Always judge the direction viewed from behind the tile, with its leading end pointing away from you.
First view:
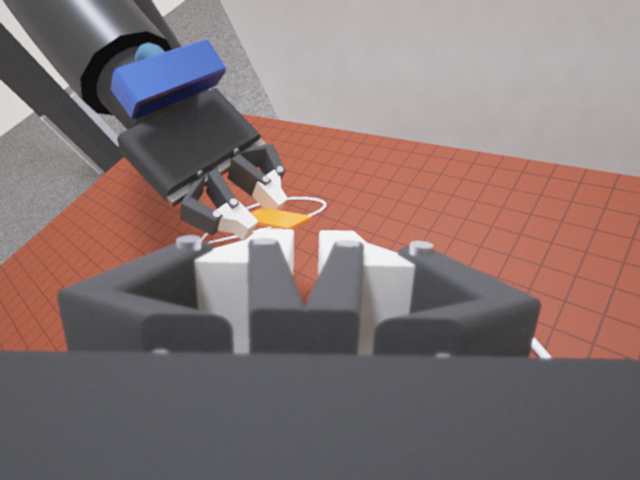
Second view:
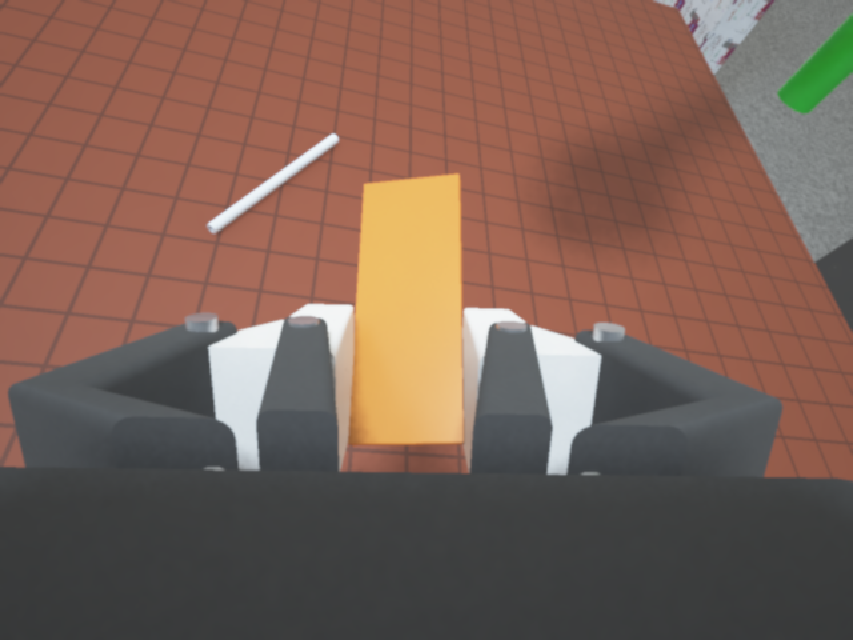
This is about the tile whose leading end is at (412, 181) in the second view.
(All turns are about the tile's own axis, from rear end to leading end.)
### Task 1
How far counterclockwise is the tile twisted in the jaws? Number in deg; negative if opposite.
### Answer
13

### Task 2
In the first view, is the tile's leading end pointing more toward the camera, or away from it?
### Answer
Toward
